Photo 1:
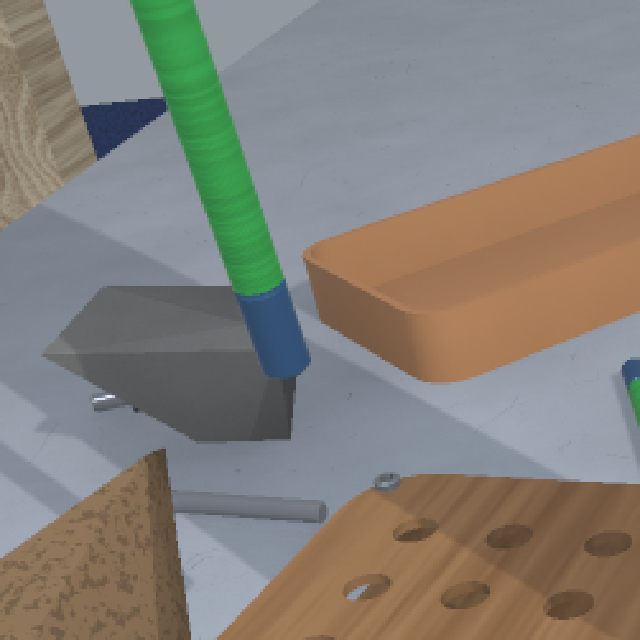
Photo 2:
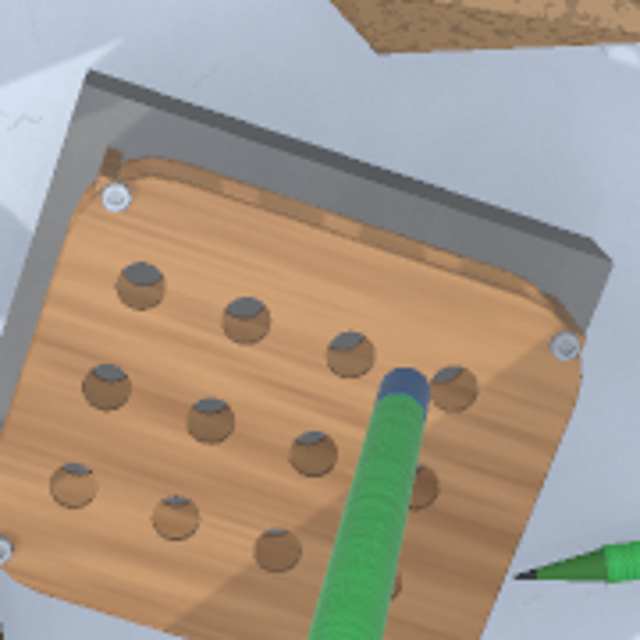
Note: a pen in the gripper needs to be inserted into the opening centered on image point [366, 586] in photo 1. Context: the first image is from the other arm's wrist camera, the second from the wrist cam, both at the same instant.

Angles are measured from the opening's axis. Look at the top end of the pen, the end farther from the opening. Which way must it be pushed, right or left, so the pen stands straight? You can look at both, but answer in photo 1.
Right

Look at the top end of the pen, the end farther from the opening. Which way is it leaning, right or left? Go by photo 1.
Left

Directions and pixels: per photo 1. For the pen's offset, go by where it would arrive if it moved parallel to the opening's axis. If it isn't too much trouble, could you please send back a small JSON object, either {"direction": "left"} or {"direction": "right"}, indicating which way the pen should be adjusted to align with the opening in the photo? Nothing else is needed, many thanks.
{"direction": "right"}

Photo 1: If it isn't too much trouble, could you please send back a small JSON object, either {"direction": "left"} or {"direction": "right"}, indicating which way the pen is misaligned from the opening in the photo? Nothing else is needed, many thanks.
{"direction": "left"}

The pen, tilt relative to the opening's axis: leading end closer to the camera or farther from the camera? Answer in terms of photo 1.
farther

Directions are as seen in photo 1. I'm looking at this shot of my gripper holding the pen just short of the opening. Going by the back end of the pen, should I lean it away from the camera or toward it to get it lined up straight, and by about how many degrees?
Away from the camera, 9°

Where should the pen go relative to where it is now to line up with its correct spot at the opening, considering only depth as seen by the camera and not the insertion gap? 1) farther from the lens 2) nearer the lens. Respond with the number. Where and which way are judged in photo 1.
2

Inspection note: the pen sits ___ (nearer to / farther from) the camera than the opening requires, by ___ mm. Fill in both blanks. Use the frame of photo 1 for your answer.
Farther from, 6.2 mm
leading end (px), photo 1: (288, 369)
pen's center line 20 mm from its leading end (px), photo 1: (246, 248)
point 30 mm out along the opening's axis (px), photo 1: (319, 418)
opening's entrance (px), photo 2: (350, 355)
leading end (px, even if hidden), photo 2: (405, 390)
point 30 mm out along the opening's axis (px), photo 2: (365, 406)
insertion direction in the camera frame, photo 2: [0.00, -0.29, 0.96]
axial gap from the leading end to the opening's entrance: 36.1 mm
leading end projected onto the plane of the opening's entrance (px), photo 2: (383, 330)
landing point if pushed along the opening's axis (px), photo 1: (346, 572)

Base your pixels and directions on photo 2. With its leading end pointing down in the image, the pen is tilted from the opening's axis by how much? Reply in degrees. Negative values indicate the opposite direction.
0
